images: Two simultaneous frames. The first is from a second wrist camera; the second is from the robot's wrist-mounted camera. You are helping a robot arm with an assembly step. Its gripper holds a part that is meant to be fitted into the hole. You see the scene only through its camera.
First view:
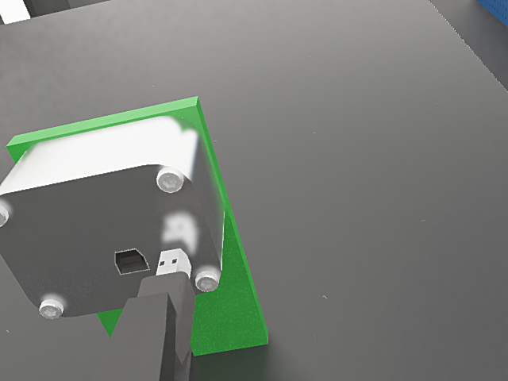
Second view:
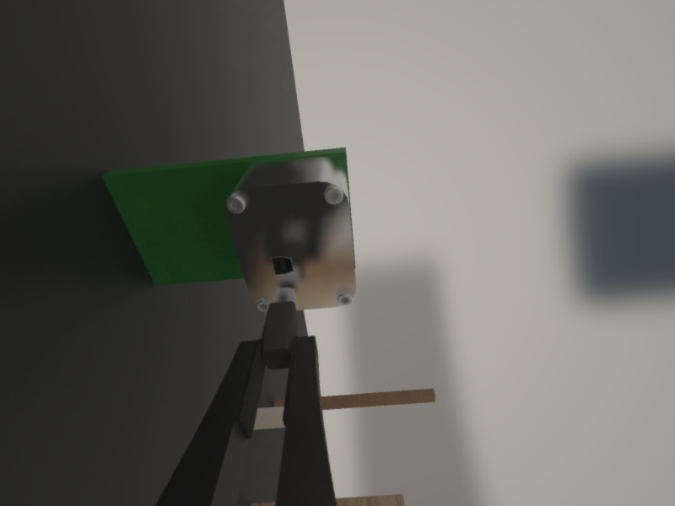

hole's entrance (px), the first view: (130, 261)
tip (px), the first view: (174, 259)
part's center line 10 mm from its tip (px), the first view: (170, 282)
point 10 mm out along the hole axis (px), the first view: (123, 285)
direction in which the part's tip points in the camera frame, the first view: [-0.01, -0.53, 0.85]
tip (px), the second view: (286, 294)
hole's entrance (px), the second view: (282, 265)
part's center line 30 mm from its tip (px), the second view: (279, 346)
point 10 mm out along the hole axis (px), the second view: (279, 279)
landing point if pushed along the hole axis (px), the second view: (287, 290)
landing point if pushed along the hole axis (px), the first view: (175, 254)
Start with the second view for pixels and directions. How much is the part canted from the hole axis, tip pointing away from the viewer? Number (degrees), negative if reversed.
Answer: 1
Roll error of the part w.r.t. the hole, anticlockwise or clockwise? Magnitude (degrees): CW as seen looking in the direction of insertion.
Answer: 0°
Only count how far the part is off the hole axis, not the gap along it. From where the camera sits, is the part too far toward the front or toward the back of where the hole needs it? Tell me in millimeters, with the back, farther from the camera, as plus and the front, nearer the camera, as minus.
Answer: +13 mm
